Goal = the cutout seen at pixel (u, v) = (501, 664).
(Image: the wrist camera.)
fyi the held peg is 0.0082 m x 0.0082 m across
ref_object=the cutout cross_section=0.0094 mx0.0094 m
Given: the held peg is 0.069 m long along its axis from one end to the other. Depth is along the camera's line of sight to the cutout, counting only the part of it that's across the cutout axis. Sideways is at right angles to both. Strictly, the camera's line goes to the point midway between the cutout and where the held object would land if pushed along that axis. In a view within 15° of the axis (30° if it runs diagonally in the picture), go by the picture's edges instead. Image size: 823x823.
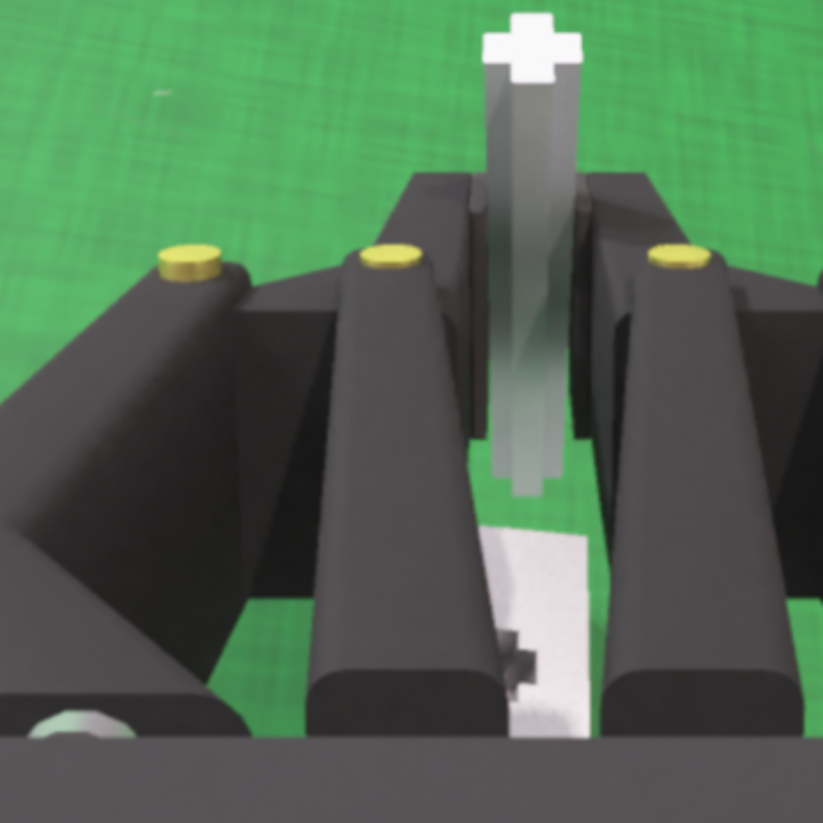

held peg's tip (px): (527, 465)
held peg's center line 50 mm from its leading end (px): (530, 190)
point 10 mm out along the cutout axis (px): (517, 636)
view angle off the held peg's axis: 31 deg
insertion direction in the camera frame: [-0.20, 0.60, 0.78]
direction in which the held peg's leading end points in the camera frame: [0.00, 0.67, 0.74]
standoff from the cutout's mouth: 28.9 mm
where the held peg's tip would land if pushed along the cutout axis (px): (482, 560)
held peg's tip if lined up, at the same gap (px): (550, 577)
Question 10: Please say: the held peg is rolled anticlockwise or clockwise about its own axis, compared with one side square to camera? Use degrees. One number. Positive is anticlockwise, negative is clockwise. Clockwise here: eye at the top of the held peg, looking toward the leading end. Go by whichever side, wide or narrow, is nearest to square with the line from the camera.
1
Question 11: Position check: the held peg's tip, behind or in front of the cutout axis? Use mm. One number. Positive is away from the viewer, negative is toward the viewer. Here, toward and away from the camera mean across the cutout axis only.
11.3
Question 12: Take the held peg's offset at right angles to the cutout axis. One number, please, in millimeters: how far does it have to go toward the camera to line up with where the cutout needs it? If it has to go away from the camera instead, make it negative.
+11.3 mm
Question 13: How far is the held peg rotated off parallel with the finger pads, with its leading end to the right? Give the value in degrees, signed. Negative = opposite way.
0
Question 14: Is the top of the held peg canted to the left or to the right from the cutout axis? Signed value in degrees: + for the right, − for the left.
-12
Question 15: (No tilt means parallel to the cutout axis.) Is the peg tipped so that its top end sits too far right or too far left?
left
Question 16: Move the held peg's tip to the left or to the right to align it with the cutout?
right
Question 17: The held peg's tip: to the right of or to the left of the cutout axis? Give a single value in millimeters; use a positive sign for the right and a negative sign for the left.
-8.3
